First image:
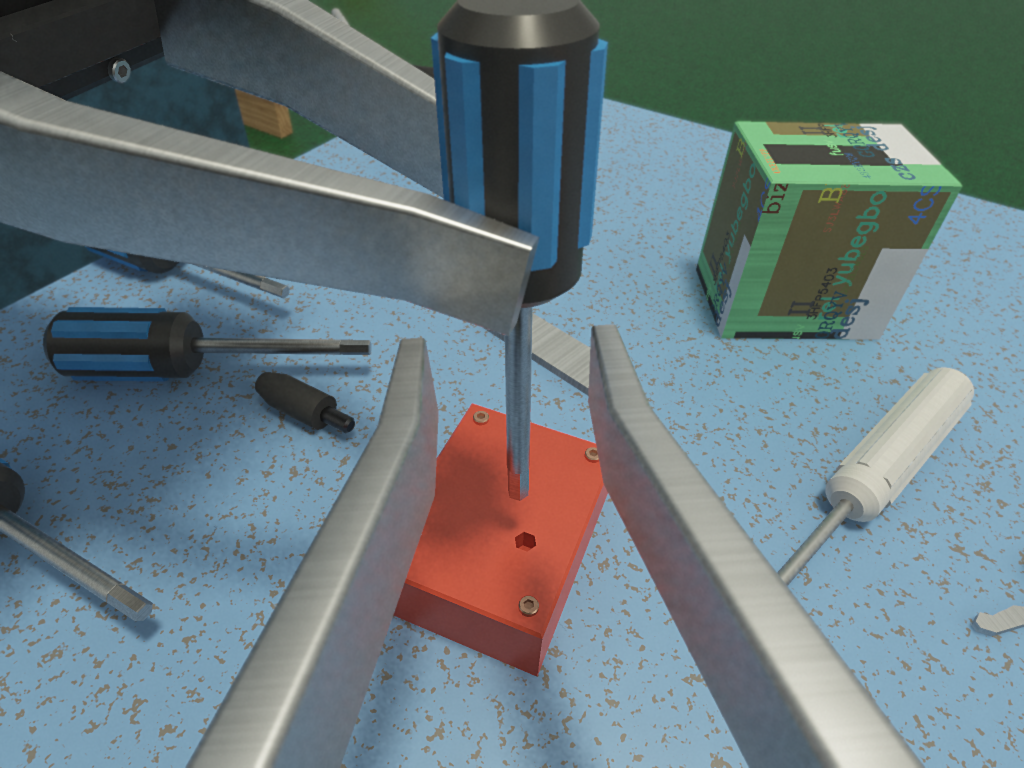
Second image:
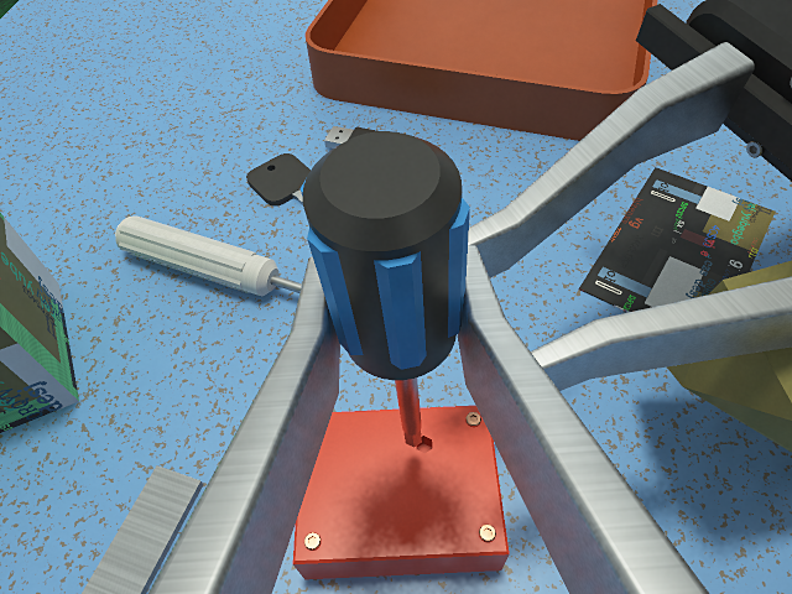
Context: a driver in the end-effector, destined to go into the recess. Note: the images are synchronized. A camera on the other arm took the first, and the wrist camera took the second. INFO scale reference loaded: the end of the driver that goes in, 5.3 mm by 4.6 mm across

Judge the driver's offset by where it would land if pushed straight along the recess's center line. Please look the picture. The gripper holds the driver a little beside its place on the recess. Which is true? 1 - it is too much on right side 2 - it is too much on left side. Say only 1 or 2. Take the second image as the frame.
2
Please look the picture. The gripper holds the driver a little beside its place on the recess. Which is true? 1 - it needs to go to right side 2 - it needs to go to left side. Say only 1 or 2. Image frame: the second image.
1
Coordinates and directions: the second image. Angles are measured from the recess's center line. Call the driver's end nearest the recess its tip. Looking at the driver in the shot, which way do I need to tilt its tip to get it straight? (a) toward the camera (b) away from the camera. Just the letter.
a
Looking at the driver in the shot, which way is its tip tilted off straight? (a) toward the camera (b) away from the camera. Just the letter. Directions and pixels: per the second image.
b
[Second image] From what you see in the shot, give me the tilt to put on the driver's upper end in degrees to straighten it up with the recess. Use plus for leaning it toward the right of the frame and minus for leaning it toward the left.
2°
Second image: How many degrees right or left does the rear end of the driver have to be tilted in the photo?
2° right.
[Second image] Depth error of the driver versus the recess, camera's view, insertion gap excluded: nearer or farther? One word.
nearer
